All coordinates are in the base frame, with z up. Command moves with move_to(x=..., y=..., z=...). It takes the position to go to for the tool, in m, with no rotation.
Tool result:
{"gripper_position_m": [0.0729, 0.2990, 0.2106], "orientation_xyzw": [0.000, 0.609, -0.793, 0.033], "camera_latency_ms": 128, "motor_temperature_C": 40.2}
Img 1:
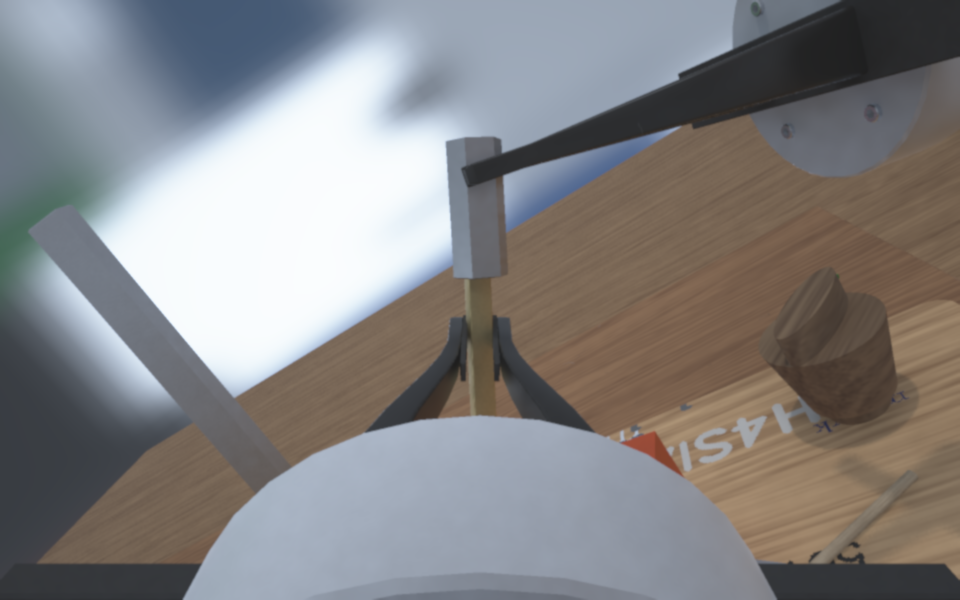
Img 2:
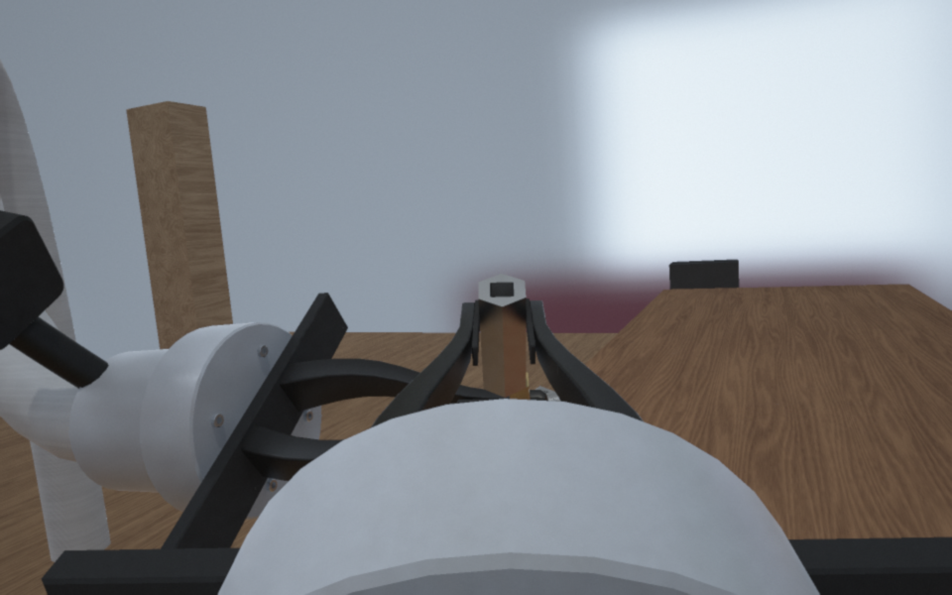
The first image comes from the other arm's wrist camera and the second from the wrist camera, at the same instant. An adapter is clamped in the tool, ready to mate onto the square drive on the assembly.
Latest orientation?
[0.000, 0.609, -0.793, 0.033]
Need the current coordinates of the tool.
[0.0729, 0.2990, 0.2106]
